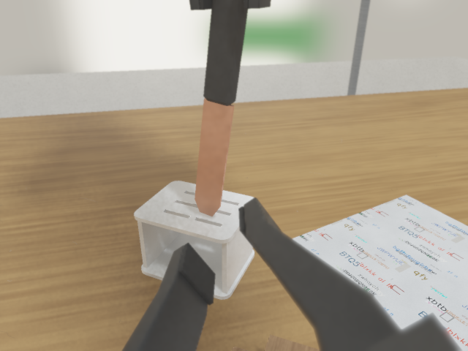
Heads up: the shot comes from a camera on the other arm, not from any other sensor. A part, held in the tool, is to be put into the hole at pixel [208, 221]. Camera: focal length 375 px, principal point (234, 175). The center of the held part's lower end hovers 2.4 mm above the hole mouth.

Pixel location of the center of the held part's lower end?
(206, 214)

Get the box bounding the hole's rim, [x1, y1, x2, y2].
[194, 217, 222, 226]

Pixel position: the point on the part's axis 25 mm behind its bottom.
(210, 177)

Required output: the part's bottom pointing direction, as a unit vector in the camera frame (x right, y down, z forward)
[-0.13, 0.86, 0.50]

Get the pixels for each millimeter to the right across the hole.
1.7

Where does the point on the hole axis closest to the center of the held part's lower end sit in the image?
(208, 218)

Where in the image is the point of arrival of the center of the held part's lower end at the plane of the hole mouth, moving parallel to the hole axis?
(206, 217)

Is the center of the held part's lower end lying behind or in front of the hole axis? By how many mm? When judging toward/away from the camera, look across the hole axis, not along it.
5 mm behind

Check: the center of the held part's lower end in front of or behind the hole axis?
Behind

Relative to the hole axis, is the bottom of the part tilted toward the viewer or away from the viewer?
Away

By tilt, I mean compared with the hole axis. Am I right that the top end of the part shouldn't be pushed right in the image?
Yes

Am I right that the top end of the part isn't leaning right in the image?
No

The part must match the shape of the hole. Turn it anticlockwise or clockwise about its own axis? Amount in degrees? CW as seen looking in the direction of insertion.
0 degrees
